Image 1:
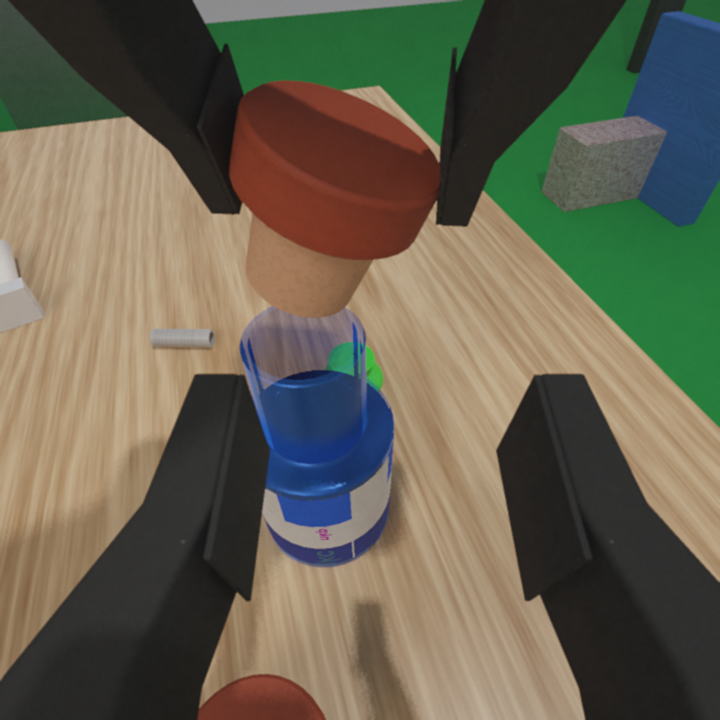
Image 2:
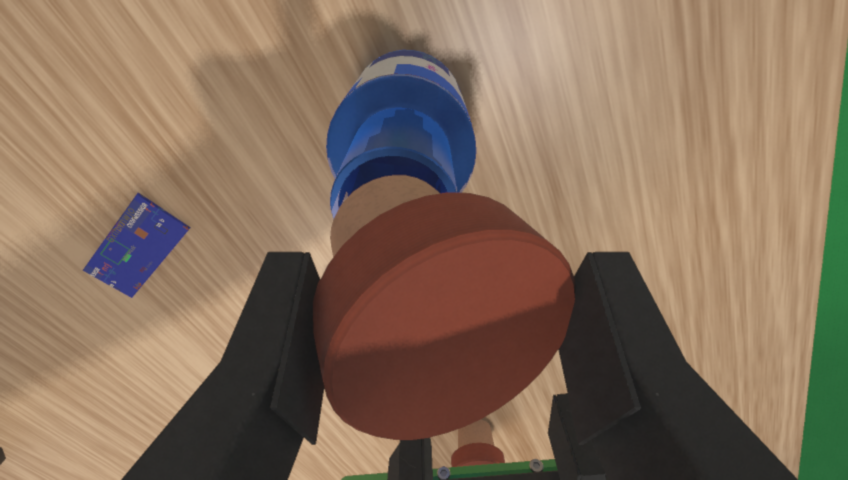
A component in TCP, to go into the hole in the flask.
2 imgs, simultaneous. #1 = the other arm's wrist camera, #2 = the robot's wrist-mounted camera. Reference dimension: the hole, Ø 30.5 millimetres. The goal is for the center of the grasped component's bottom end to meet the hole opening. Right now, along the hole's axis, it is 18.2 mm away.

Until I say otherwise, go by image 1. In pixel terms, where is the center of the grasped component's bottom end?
x=300, y=277

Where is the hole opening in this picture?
x=302, y=338

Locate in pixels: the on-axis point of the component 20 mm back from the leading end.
x=323, y=211

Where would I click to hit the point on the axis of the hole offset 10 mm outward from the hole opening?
x=298, y=310

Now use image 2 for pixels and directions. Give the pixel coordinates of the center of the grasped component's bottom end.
x=391, y=232

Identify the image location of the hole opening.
x=394, y=209

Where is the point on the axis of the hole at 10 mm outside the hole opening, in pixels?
x=391, y=228

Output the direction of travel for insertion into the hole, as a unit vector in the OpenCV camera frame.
[0.00, -0.54, 0.84]

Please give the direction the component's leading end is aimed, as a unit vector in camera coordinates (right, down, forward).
[-0.36, -0.50, 0.78]

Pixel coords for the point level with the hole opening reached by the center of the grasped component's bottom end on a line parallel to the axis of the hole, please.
x=396, y=196

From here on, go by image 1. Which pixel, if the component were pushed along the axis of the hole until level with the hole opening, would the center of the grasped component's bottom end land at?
x=307, y=328

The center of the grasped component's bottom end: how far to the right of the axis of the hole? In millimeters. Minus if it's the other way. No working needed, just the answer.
+2

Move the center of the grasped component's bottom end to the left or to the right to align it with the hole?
left

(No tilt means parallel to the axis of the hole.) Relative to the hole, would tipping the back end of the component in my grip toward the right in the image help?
No

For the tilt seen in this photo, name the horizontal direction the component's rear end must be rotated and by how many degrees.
Left, 20°

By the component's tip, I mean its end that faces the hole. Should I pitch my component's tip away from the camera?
No.

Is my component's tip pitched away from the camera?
Yes.

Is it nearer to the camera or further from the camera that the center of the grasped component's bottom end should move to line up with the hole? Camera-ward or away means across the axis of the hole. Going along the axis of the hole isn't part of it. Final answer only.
nearer

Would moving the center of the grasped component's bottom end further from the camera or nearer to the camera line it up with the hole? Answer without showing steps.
nearer

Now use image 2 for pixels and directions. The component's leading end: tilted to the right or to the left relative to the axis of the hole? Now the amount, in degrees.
left, 21°

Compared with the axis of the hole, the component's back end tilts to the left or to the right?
right
